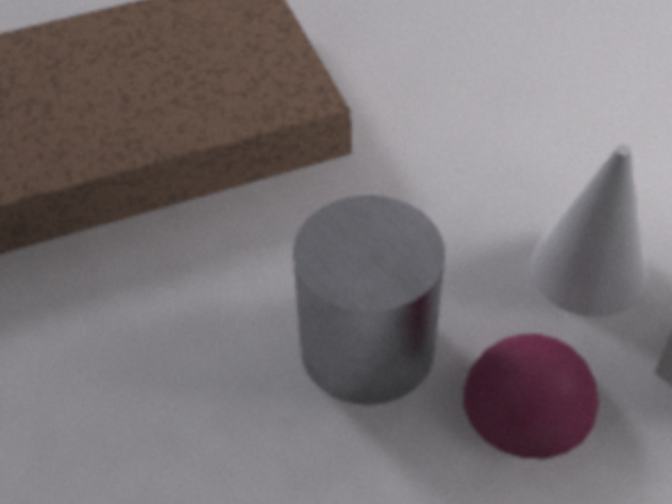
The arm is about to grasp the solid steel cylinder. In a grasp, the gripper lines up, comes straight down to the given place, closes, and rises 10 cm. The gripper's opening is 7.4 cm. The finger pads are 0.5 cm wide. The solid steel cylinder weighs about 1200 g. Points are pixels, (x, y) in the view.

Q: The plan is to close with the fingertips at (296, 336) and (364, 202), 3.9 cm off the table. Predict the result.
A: It slips out as the fingers close.
